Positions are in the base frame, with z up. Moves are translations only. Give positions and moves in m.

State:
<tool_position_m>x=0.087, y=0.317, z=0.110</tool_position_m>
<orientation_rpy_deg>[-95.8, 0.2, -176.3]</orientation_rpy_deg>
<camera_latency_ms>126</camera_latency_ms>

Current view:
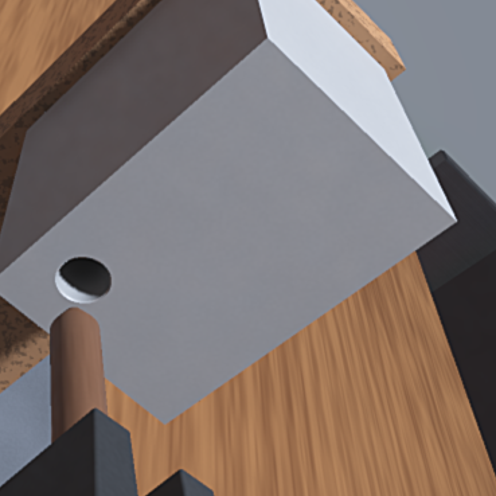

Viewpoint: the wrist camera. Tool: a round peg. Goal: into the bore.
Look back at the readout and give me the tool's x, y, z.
x=0.087, y=0.317, z=0.110
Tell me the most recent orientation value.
[-95.8, 0.2, -176.3]
